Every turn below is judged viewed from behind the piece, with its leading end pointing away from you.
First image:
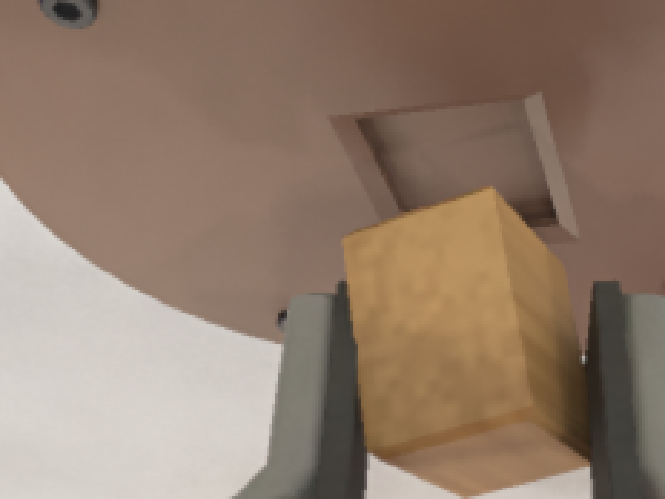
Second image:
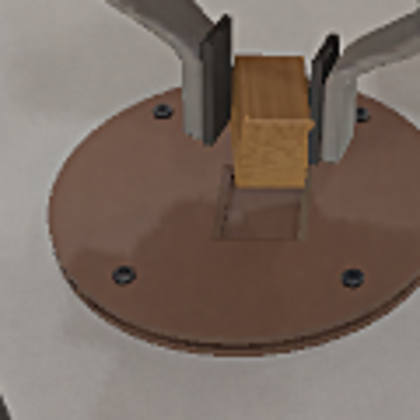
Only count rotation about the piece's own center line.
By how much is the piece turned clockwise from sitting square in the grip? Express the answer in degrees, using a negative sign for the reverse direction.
-22
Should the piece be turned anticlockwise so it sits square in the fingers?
no
